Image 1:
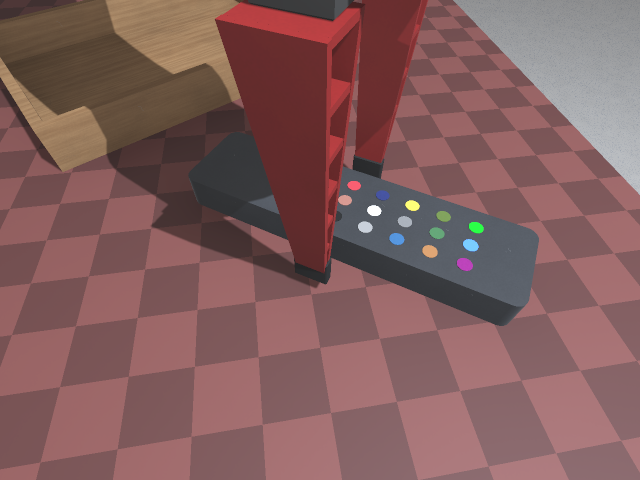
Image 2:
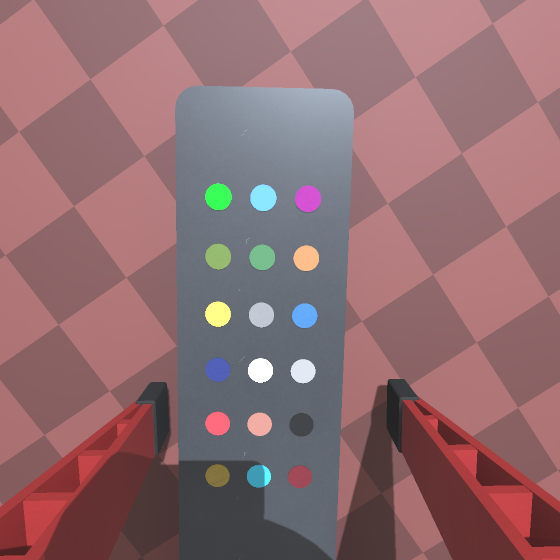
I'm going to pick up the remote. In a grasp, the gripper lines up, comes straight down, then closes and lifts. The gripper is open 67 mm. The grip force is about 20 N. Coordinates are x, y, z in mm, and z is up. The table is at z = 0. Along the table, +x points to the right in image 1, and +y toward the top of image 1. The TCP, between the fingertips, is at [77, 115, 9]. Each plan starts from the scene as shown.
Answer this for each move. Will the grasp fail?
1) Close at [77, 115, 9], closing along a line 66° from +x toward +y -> No
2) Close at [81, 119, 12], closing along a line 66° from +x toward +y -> No
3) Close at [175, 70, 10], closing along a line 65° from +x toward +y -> No
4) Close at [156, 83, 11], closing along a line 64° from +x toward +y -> No
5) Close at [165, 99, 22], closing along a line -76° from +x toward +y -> Yes
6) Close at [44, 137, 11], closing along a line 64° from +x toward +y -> No
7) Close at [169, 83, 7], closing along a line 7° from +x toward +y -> Yes
